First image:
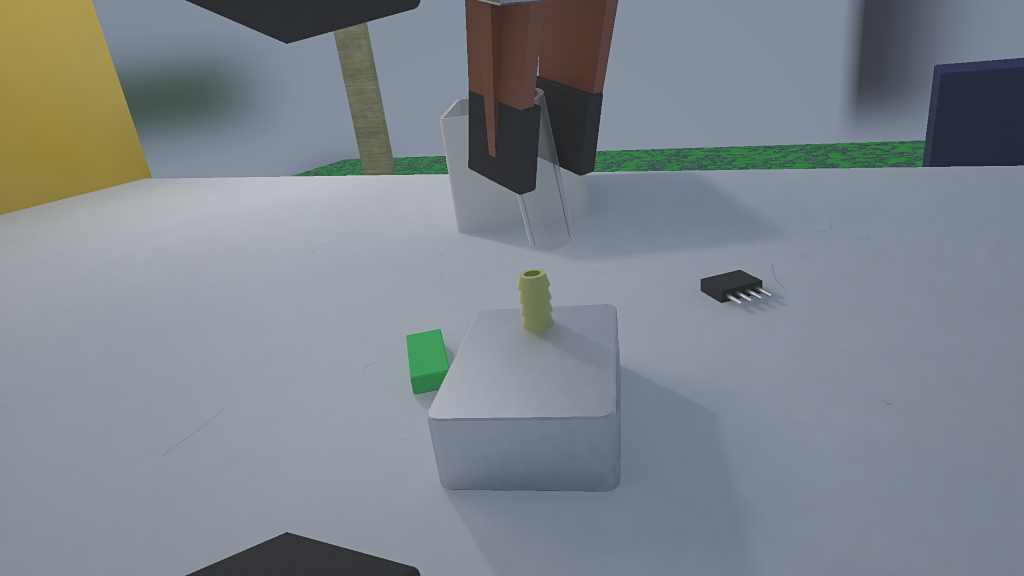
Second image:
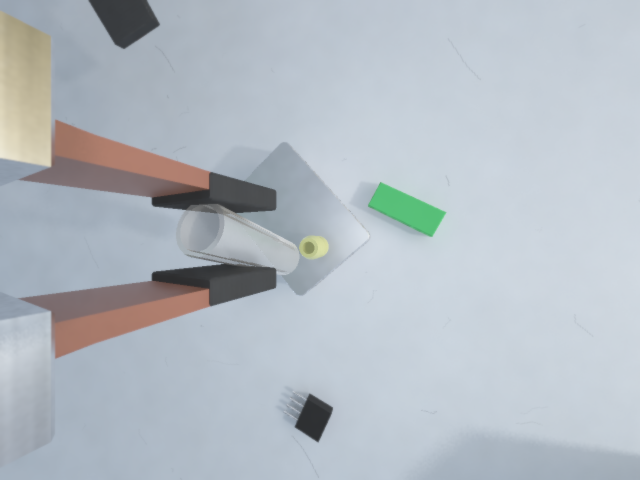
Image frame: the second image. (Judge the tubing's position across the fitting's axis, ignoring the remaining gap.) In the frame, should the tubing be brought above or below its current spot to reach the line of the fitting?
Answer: Above
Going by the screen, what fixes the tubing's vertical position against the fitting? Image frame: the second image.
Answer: Bring it higher
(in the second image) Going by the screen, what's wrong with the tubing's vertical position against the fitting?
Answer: It's low
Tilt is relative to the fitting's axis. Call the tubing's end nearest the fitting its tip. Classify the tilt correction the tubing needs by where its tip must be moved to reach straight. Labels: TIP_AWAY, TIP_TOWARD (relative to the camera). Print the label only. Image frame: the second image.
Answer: TIP_AWAY
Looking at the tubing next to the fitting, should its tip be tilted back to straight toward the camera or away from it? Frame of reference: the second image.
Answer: Its tip should be tilted back away from the camera.
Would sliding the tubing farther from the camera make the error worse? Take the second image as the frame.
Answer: Yes
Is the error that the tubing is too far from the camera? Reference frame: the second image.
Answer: Yes
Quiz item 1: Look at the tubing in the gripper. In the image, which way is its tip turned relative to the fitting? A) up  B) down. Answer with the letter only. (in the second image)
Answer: B
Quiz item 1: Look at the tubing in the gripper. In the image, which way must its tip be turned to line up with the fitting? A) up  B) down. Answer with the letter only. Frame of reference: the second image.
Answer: A
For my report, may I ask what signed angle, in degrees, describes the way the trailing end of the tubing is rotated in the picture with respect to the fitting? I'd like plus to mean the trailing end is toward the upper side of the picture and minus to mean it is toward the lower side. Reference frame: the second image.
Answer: +13°
